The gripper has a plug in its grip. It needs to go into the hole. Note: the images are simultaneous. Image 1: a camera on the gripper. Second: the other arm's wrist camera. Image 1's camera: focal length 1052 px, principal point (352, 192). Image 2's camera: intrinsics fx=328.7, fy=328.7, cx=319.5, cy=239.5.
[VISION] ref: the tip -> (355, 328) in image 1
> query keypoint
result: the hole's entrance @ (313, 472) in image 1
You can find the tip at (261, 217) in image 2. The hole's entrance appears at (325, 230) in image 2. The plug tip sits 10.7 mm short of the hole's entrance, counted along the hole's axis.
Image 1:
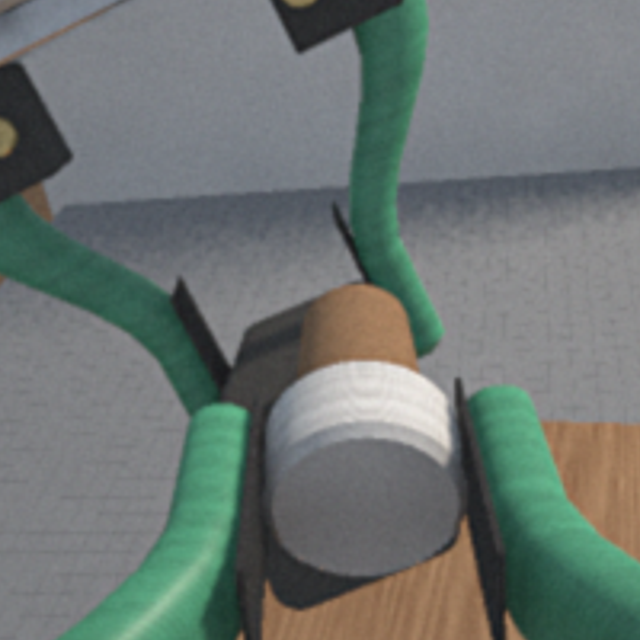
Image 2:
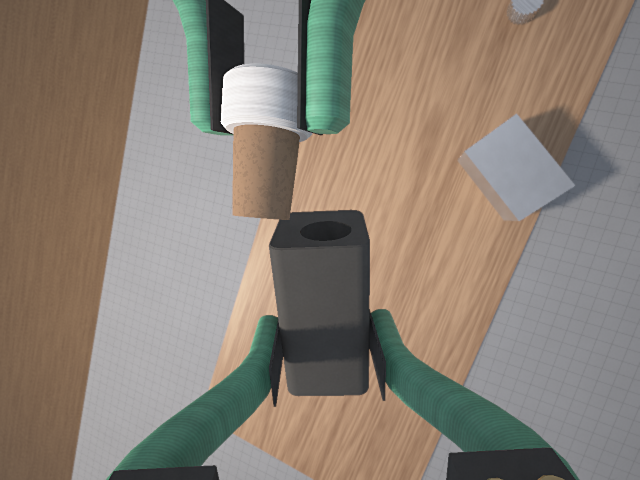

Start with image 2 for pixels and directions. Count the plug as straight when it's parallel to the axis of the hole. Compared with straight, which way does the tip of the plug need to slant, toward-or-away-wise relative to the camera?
Away from the camera

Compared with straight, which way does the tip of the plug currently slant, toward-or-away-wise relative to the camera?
Toward the camera

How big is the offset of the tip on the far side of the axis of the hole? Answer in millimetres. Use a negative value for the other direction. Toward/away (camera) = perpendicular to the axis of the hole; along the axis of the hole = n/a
-15.8

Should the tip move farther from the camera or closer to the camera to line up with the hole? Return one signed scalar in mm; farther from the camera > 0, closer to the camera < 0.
15.8

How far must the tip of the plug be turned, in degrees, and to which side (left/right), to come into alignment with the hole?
10 degrees, right

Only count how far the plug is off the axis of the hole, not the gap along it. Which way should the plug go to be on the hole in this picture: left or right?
right

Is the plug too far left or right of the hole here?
left
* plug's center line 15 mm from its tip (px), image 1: (360, 414)
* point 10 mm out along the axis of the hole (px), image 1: (311, 504)
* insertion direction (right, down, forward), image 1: [-0.02, -0.12, 0.99]
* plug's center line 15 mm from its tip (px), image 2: (266, 146)
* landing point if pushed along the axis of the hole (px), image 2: (267, 261)
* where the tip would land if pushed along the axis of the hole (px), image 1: (353, 307)

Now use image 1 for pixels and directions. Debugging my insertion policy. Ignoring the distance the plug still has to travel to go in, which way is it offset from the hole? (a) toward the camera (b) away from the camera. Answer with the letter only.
a

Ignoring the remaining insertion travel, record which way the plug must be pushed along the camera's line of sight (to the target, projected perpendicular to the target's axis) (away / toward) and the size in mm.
Away, 21.3 mm

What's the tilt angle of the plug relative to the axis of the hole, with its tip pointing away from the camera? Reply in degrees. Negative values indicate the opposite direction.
-21

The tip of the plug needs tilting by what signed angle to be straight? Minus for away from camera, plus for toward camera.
-21°
